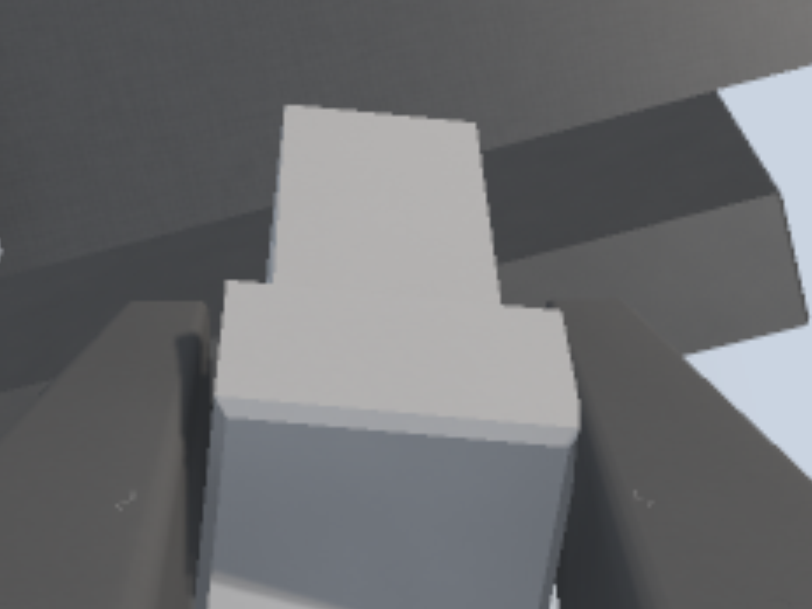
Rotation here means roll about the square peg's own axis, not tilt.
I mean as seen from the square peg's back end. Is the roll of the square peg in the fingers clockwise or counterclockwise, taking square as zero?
Clockwise
